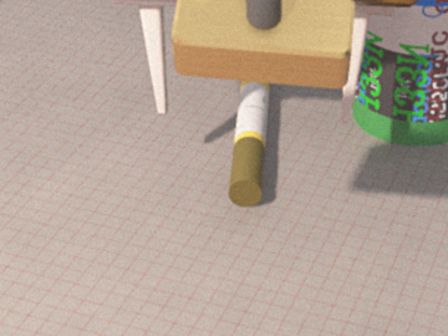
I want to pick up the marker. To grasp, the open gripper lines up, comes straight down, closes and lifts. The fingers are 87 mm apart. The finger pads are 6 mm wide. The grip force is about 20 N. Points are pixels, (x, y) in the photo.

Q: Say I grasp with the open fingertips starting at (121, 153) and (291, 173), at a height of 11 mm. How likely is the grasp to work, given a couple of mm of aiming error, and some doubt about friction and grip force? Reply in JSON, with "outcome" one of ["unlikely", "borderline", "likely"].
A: {"outcome": "borderline"}
